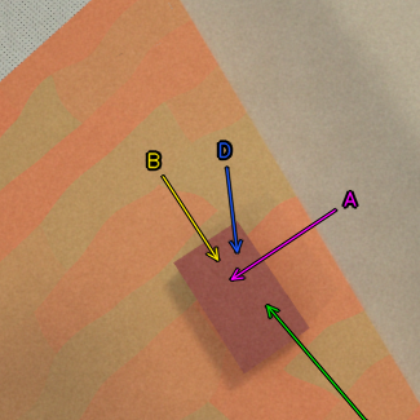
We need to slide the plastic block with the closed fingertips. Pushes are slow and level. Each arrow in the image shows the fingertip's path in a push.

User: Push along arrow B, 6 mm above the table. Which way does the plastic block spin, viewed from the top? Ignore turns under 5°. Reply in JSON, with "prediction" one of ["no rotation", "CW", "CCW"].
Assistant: {"prediction": "no rotation"}
